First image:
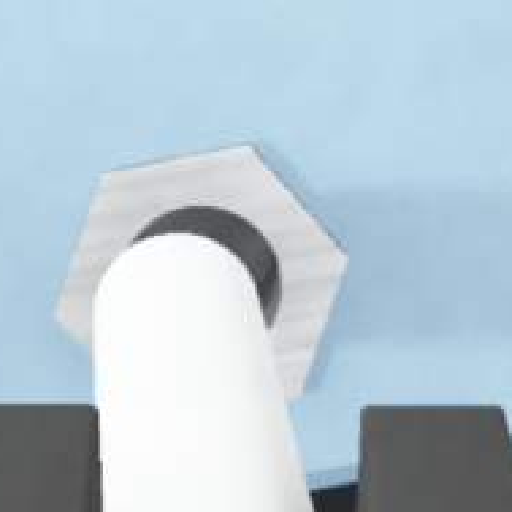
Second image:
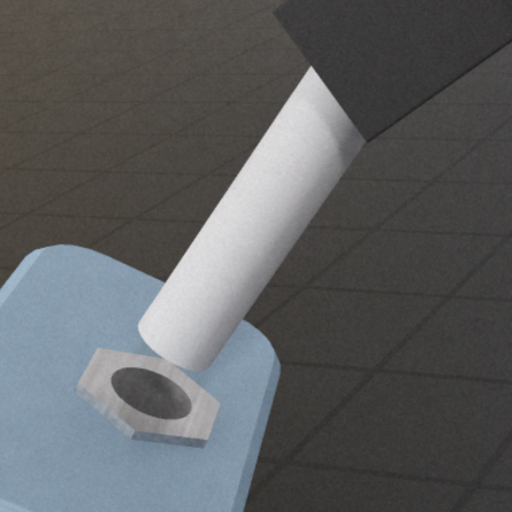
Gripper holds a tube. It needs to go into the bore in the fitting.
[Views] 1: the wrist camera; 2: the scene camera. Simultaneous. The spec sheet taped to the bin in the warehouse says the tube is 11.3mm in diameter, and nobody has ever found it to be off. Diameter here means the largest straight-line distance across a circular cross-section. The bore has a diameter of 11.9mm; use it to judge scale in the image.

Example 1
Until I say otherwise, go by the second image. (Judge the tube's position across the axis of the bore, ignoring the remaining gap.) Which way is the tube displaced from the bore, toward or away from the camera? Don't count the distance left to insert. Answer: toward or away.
toward

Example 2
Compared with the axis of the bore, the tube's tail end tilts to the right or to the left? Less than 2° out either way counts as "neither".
right

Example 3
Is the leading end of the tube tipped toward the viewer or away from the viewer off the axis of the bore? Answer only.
toward

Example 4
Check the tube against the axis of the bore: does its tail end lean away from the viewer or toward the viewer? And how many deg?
3° away
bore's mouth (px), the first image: (200, 286)
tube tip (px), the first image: (177, 312)
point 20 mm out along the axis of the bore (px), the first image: (196, 345)
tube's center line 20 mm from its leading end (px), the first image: (191, 417)
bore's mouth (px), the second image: (151, 393)
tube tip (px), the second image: (174, 344)
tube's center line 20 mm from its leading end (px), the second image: (253, 229)
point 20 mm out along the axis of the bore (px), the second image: (210, 275)
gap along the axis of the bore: 9.1 mm
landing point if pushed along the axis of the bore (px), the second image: (148, 397)
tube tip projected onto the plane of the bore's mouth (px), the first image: (180, 287)
